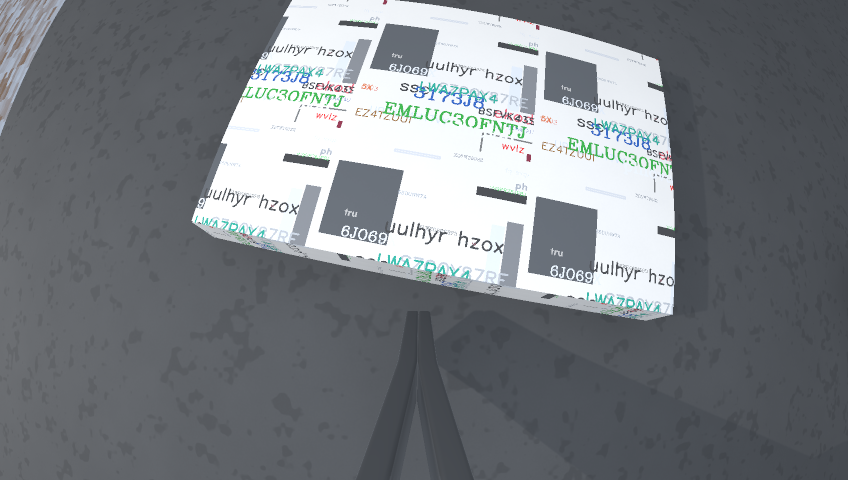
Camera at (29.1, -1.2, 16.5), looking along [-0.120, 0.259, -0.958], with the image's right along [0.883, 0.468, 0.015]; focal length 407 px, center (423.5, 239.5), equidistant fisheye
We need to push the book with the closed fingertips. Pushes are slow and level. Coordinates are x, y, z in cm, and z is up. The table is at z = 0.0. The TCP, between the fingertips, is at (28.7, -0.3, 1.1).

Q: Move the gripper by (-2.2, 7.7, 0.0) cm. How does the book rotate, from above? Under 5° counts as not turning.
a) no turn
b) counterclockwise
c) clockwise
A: a

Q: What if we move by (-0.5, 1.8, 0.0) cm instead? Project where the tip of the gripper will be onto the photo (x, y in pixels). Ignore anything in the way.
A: (428, 285)

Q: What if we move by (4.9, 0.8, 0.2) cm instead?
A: (543, 371)
